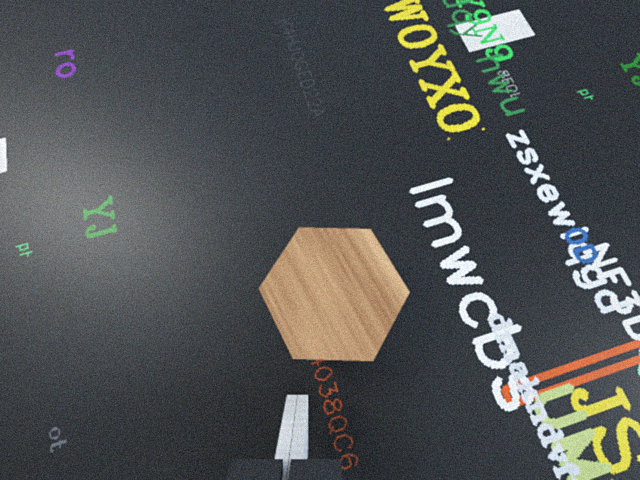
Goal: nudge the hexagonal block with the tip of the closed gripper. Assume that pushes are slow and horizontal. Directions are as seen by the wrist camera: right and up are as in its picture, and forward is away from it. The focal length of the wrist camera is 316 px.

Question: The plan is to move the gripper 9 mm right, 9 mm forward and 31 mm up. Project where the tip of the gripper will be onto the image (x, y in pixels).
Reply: [320, 336]

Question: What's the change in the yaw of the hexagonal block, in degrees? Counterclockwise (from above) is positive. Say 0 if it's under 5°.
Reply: 0

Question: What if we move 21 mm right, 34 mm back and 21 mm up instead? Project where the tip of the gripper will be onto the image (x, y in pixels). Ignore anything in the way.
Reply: [361, 410]

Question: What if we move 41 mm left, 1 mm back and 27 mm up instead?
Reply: [196, 351]
